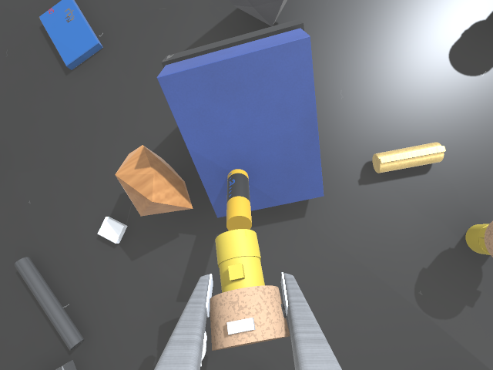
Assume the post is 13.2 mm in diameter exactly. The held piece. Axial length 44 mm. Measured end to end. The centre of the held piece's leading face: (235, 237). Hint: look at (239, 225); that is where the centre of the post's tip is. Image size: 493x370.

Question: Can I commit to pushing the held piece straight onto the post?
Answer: Not yet. Swing the held piece's back end 7° to the left and 21° toward the viewer, pivoting on its leading end. Move the held piece 1.7 mm to the right and 3.4 mm away from the viewer. Then guide it straight on.
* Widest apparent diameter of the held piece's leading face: 42 px
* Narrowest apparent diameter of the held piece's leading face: 15 px
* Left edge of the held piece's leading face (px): (215, 240)
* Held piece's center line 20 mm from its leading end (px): (242, 280)
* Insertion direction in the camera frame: [-0.04, -0.61, 0.79]
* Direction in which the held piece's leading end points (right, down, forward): [-0.16, -0.84, 0.51]
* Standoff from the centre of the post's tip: 11.1 mm
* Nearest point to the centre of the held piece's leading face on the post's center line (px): (239, 241)
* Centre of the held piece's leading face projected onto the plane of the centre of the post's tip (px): (235, 220)
